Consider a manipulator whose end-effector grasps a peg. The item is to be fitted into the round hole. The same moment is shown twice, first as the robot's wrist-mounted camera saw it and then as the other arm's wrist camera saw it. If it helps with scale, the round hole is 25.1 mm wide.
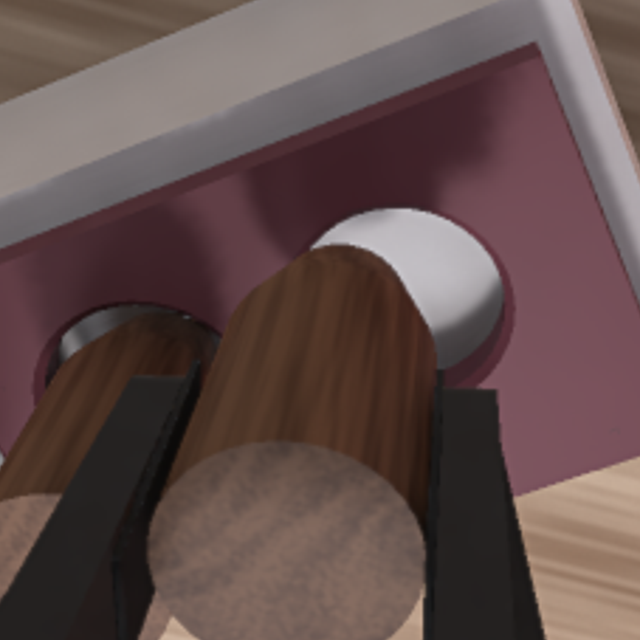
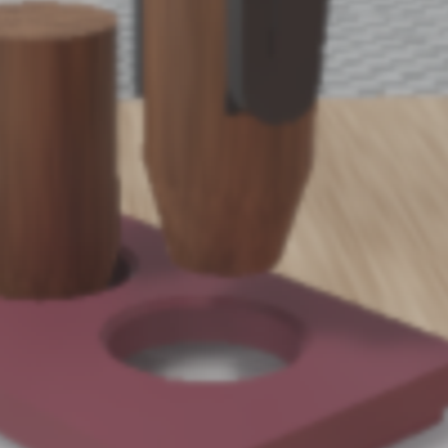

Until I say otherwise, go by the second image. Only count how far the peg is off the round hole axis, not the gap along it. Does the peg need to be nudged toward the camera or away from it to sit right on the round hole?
Toward it
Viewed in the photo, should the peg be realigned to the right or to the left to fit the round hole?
Left
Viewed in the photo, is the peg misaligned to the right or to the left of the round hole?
Right
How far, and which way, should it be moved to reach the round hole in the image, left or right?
2.4 mm left
